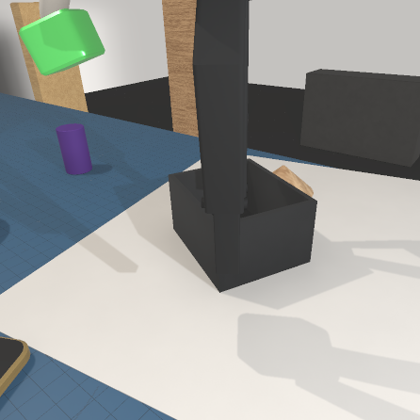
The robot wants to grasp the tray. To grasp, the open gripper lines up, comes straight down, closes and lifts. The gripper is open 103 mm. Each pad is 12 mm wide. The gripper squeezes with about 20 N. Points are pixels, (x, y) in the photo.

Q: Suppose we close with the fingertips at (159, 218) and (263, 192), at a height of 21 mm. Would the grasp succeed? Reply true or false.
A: true
